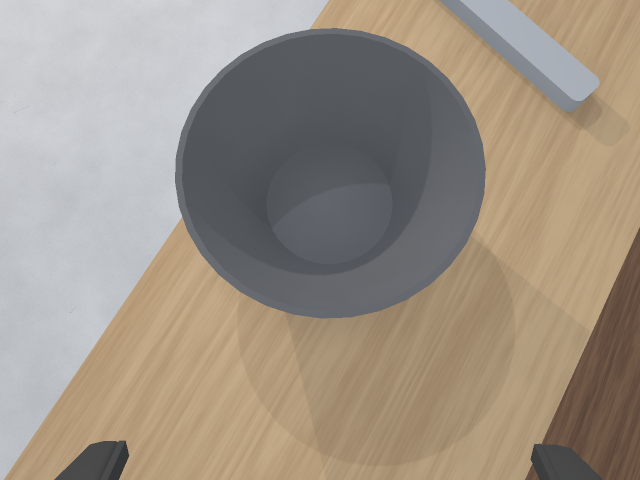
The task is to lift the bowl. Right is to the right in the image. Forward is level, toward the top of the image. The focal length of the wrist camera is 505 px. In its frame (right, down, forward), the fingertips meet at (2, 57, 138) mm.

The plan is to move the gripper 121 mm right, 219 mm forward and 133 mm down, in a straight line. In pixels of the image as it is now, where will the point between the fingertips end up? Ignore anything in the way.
(518, 44)

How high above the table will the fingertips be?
16 mm

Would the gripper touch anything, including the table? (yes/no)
yes
